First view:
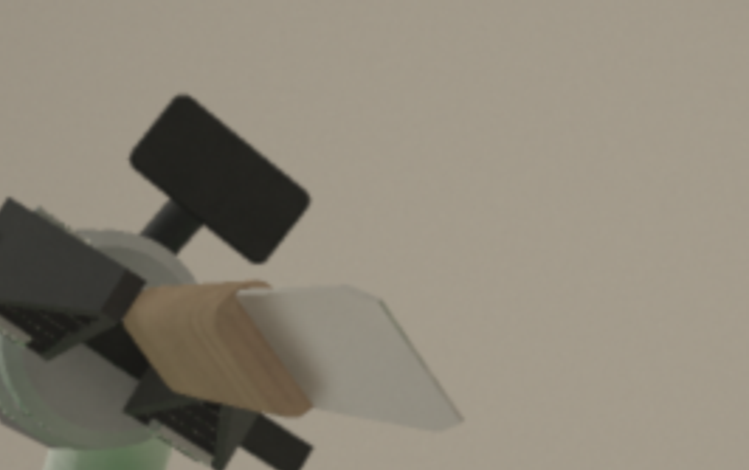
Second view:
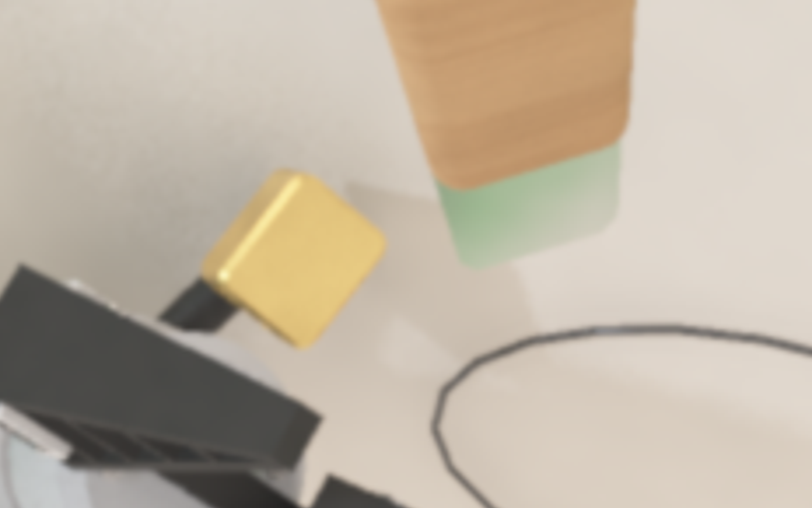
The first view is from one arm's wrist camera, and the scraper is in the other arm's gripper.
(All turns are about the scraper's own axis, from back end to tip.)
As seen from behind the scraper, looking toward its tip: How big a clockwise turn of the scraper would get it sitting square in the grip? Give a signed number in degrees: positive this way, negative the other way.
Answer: 19.8
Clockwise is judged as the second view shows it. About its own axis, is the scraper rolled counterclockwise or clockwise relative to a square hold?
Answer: Counterclockwise
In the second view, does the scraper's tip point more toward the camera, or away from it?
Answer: Away
